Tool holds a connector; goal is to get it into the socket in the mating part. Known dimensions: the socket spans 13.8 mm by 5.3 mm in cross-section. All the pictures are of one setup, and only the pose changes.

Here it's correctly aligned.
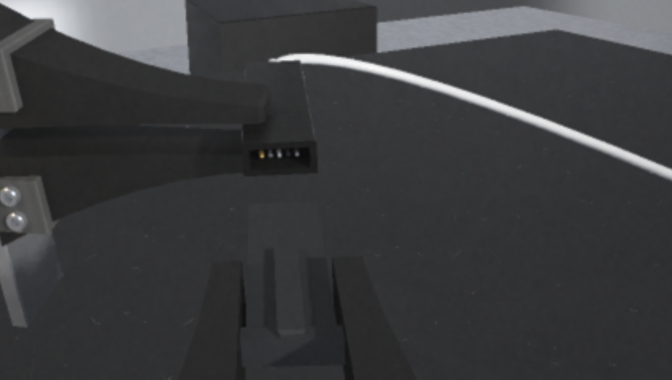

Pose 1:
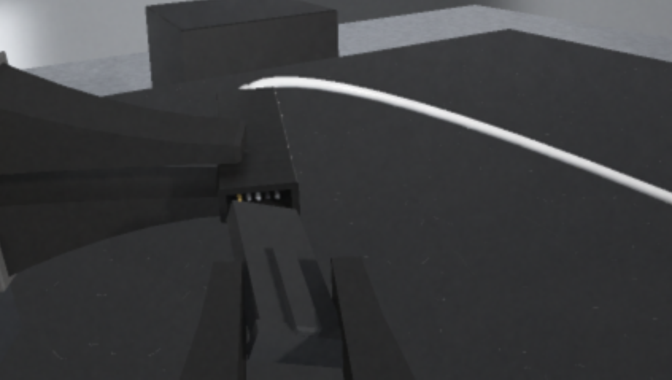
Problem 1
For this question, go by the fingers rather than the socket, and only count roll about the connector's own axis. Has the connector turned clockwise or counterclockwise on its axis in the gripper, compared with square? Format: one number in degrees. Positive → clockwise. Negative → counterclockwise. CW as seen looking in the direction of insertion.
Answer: +20.7
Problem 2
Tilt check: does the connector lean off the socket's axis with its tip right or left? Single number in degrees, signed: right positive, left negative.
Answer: -6.4
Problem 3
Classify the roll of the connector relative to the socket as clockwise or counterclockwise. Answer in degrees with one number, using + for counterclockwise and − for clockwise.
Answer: -20.7
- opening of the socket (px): (259, 202)
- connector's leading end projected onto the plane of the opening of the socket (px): (258, 189)

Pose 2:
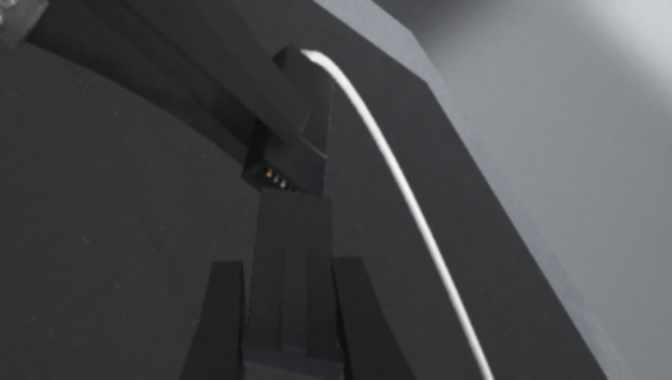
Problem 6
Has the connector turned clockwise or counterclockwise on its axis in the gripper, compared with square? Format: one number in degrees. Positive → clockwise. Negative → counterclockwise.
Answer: +10.1
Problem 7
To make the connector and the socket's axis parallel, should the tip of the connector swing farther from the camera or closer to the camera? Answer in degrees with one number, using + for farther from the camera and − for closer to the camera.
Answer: -0.8
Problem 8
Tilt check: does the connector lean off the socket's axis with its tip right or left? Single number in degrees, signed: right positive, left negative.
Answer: -5.0
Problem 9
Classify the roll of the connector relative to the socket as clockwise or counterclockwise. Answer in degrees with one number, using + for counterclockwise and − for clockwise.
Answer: +34.0
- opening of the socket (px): (281, 190)
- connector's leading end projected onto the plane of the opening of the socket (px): (299, 164)

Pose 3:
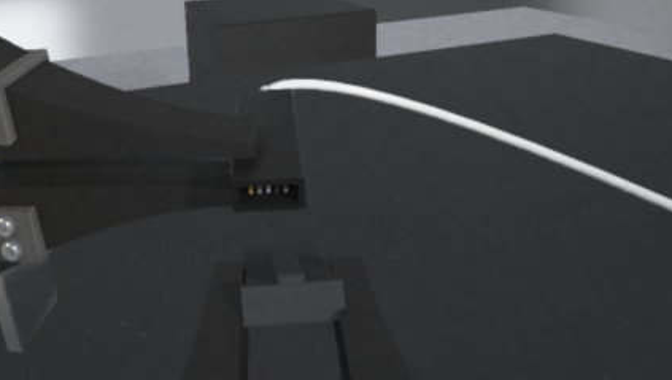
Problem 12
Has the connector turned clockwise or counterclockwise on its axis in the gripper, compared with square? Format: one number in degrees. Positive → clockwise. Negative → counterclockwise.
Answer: -1.1
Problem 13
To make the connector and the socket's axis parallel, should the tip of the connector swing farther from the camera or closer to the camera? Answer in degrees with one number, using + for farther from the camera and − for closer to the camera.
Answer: -30.8
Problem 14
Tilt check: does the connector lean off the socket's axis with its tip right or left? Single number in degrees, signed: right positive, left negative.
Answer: -3.2
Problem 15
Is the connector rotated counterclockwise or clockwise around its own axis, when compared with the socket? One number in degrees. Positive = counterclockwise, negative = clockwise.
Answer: -0.1
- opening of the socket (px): (268, 195)
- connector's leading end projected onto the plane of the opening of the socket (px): (275, 193)

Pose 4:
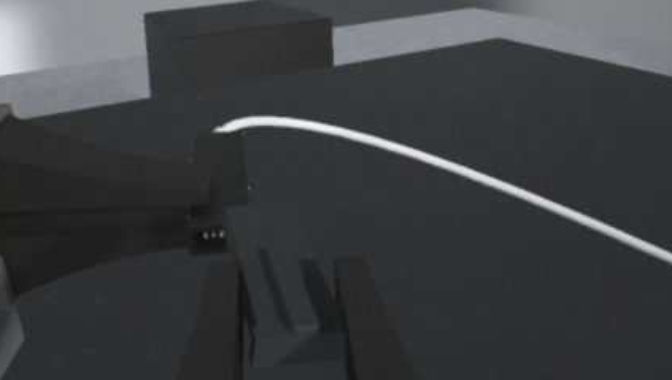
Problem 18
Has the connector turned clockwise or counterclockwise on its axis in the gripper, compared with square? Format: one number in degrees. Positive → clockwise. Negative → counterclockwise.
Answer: +11.3
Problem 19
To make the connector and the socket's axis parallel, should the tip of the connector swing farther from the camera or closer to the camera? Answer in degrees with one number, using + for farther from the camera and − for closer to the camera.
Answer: -0.7
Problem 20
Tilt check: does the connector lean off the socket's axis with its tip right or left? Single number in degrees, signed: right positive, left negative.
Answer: -8.6
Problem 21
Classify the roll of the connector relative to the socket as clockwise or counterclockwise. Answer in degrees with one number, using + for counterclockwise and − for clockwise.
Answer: -11.3
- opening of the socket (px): (221, 239)
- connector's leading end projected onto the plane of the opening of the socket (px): (248, 144)

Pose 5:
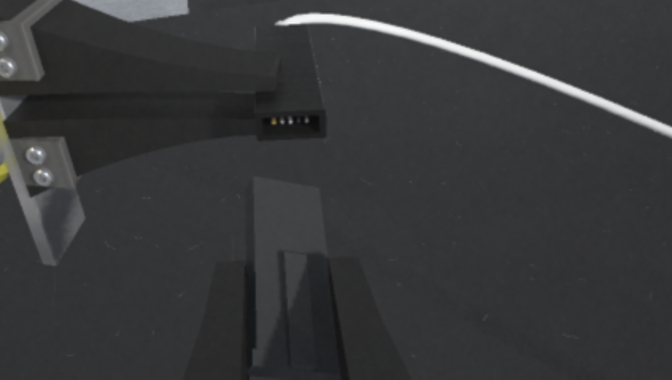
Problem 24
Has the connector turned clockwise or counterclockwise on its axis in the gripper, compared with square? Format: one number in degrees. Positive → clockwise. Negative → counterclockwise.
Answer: +23.4
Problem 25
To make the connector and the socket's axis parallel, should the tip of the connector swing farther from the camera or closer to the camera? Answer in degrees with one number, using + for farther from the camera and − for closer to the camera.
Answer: +17.2
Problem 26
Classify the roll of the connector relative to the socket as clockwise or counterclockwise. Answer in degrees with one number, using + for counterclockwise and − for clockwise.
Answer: -23.5
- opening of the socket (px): (290, 125)
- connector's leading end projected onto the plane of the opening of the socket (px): (276, 98)

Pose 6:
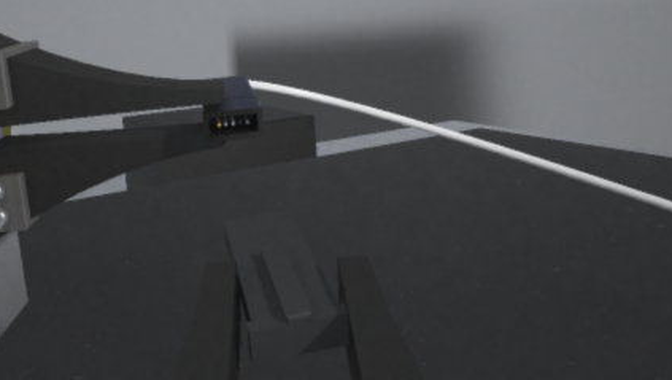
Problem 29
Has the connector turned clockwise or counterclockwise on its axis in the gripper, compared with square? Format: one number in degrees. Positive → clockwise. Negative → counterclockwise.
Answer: -0.1
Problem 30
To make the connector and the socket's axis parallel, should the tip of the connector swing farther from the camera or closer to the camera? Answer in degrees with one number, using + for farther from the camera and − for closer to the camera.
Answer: +5.0
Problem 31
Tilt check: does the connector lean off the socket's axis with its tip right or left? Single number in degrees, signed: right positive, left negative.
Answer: -4.0
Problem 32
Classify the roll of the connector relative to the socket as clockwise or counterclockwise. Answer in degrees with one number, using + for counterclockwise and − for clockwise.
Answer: 0.0
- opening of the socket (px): (233, 124)
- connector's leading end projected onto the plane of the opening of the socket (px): (236, 144)
